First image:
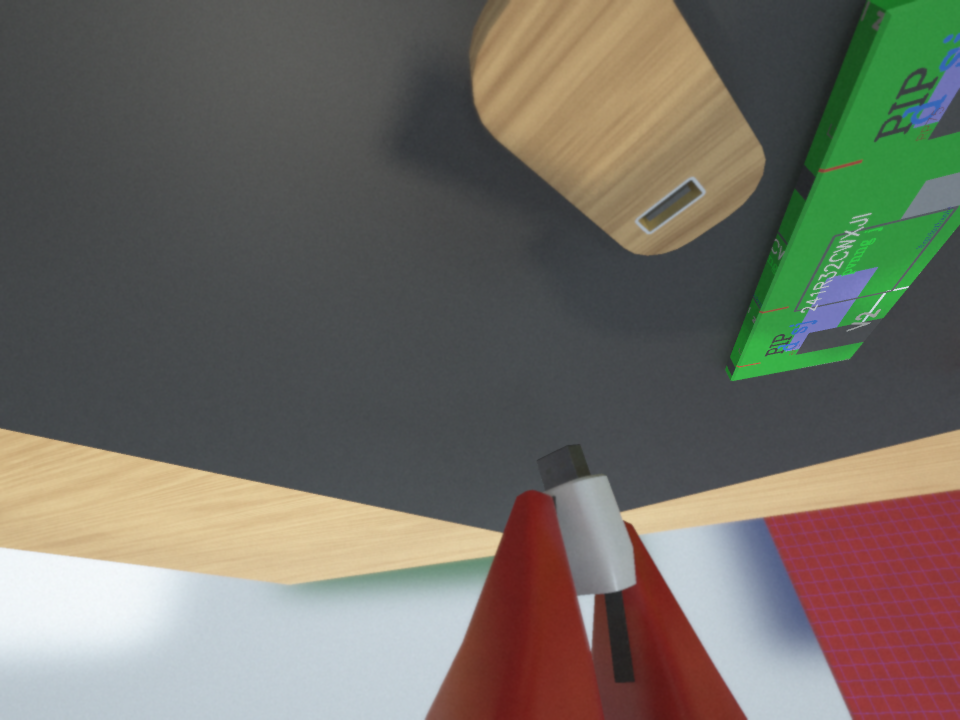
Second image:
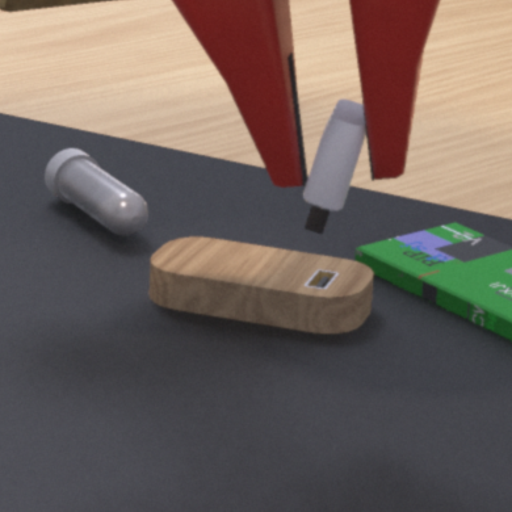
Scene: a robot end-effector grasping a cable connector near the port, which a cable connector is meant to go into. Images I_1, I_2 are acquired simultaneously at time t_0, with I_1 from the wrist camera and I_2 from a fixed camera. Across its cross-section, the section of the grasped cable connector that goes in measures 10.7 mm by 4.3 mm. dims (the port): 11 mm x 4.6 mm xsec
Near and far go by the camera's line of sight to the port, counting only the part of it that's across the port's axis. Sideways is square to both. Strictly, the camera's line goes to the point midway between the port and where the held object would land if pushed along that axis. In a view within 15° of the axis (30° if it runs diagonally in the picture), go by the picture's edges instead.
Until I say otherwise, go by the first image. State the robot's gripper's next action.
Tilt the cable connector's tail end 5° to the left and 13° nearer to the camera, pivoting on its tip. Roll it 10° clockwise, as seen from its tail end. Shift the cable connector 34.9 mm to the right and 28.1 mm nearer to the camera. Then push it straight in.
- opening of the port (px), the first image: (669, 207)
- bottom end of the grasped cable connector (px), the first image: (557, 452)
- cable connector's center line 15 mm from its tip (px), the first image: (580, 522)
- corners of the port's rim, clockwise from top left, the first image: (637, 220), (691, 178), (703, 193), (649, 232)
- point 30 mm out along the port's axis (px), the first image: (735, 331)
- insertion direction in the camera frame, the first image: [-0.07, -0.82, 0.57]
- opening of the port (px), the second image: (321, 279)
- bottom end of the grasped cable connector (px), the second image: (316, 222)
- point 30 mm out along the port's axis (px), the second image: (328, 165)
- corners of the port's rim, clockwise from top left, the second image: (319, 270), (336, 273), (324, 288), (306, 285)
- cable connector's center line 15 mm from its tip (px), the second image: (335, 163)
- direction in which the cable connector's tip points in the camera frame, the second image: [-0.29, 0.91, 0.29]
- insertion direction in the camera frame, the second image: [-0.07, 0.97, 0.23]
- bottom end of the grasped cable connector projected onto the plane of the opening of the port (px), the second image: (308, 352)
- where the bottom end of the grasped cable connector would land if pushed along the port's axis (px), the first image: (537, 341)
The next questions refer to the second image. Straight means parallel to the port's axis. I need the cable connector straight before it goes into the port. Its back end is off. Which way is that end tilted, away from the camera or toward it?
Toward the camera.
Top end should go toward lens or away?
away
